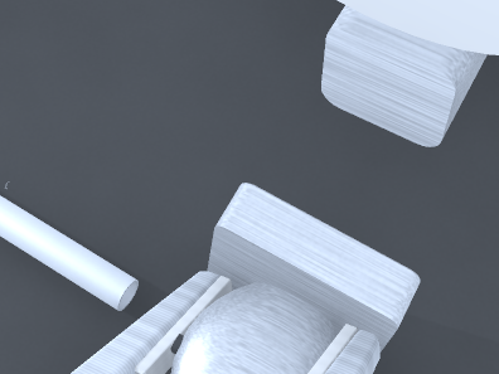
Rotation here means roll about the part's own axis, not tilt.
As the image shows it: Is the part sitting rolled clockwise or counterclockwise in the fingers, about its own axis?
clockwise
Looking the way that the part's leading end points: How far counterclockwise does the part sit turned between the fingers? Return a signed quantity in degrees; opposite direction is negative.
-24
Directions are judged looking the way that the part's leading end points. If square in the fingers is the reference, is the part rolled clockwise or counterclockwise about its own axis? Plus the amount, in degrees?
24° clockwise
